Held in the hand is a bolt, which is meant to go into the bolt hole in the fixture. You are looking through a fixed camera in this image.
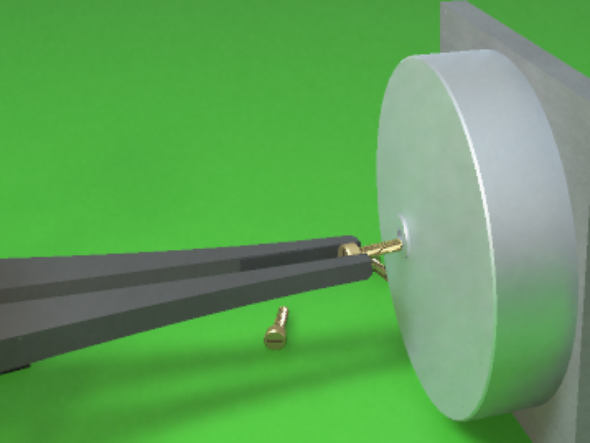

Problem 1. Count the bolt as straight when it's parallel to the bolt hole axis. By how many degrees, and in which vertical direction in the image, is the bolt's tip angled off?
4° up
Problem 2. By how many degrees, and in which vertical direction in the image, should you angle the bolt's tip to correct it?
4° down
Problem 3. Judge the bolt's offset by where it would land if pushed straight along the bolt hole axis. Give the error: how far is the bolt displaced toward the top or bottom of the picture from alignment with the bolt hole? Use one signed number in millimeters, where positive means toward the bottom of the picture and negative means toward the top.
+2 mm
